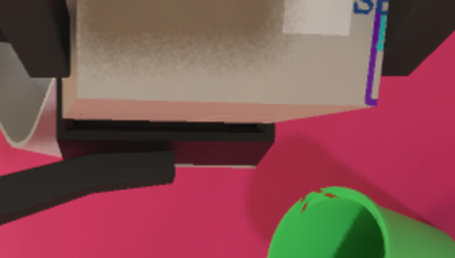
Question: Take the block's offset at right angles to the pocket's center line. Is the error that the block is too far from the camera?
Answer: No
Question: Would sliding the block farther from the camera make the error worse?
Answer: No
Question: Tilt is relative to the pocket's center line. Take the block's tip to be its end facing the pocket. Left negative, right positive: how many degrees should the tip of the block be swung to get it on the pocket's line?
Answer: 10°
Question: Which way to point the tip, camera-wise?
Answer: Toward the camera.
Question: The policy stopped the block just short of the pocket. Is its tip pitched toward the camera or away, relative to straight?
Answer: Its tip is pitched away from the camera.
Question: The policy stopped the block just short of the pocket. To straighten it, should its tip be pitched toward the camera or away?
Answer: Its tip should be pitched toward the camera.
